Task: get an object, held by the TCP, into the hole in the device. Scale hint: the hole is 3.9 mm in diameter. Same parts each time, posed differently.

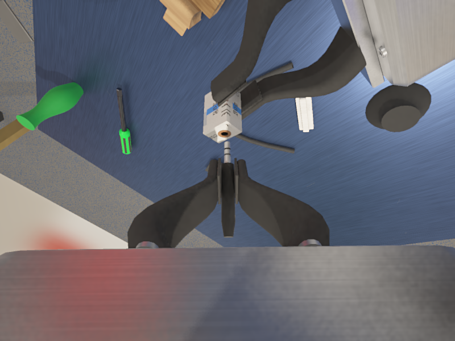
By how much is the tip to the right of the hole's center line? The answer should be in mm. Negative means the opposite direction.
1.5

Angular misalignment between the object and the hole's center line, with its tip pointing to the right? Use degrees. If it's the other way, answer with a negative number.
-0.3

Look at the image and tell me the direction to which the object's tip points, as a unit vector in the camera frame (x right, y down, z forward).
[-0.01, -0.92, 0.40]

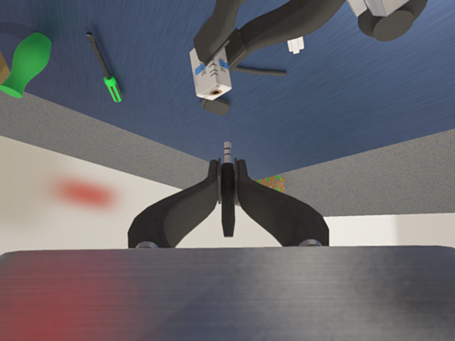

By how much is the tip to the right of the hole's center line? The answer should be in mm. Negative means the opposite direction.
1.6

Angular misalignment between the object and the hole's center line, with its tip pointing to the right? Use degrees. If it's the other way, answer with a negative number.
7.9

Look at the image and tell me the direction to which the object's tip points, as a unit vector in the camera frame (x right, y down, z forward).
[-0.01, -0.92, 0.40]

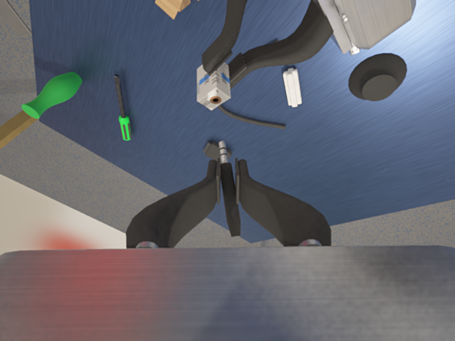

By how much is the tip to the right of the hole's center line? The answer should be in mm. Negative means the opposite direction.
2.6

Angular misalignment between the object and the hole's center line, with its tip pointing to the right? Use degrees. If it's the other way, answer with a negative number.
-5.2

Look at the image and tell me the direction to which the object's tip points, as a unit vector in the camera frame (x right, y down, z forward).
[-0.14, -0.92, 0.36]

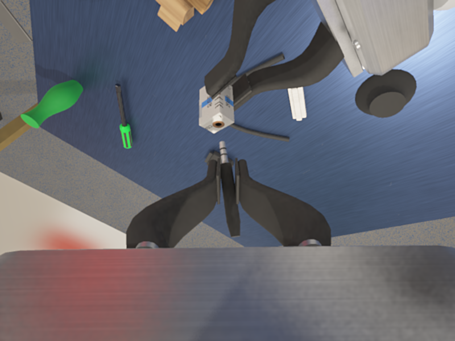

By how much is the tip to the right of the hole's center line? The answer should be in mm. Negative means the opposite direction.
1.8

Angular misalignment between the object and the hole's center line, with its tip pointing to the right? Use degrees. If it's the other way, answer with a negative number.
-5.5

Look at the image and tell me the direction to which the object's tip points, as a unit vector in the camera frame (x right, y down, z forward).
[-0.13, -0.92, 0.37]

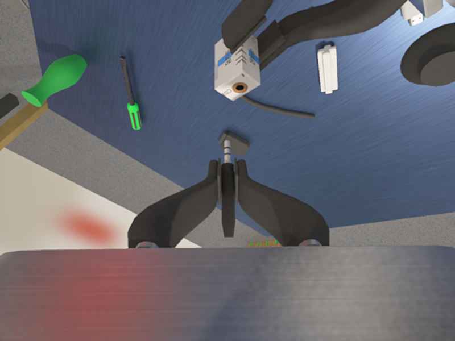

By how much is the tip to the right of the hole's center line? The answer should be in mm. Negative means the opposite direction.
-7.0

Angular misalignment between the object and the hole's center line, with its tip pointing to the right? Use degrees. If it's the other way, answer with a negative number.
0.0

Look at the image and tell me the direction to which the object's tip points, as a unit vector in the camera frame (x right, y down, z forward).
[-0.02, -0.94, 0.33]

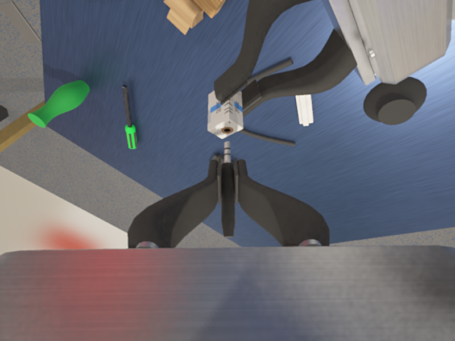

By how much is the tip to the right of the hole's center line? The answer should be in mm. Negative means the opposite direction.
0.0

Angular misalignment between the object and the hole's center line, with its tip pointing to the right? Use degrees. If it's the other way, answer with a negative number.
0.0

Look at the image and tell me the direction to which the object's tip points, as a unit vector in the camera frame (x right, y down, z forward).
[-0.01, -0.92, 0.40]

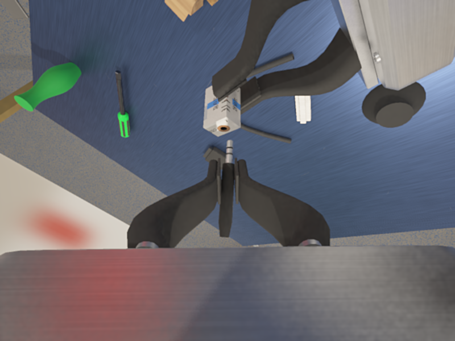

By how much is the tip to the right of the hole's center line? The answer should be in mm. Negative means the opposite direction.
3.8

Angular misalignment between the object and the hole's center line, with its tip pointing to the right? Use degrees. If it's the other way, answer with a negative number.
2.4

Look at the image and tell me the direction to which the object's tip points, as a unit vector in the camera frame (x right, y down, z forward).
[0.06, -0.95, 0.30]
